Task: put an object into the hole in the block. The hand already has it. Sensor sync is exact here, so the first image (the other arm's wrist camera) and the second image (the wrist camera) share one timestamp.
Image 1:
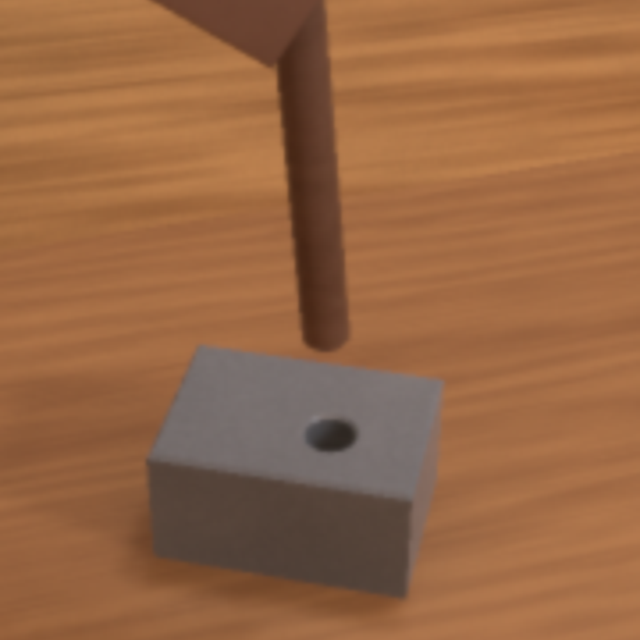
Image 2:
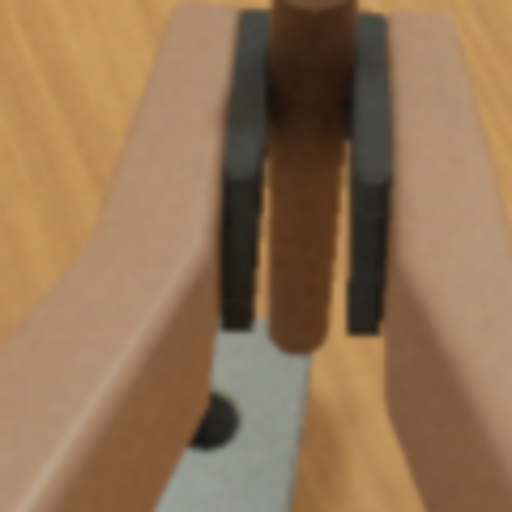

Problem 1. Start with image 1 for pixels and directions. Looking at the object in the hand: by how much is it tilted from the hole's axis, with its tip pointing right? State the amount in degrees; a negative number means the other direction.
5

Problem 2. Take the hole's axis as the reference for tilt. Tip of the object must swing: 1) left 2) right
1

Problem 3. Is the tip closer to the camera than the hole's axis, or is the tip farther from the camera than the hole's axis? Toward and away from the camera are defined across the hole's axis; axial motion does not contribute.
closer

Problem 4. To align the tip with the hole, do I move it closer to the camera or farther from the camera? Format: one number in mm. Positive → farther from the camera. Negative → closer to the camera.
7.6

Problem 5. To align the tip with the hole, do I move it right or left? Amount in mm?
0.5 mm right

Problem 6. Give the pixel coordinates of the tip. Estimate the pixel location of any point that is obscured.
(326, 340)

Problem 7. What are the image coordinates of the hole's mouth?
(330, 433)

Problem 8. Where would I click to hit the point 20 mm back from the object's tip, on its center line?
(312, 179)

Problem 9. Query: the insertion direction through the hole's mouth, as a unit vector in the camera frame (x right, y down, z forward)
[0.01, 0.77, 0.64]

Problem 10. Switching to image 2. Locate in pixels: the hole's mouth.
(205, 419)

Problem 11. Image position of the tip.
(297, 329)

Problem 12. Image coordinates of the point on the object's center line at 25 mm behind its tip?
(304, 206)

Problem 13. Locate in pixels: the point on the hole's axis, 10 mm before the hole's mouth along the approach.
(205, 375)

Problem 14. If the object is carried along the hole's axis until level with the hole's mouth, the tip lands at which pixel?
(289, 420)

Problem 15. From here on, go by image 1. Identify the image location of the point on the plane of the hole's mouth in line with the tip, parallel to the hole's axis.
(324, 476)

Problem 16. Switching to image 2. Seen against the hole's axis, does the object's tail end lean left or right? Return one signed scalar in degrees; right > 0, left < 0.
-1
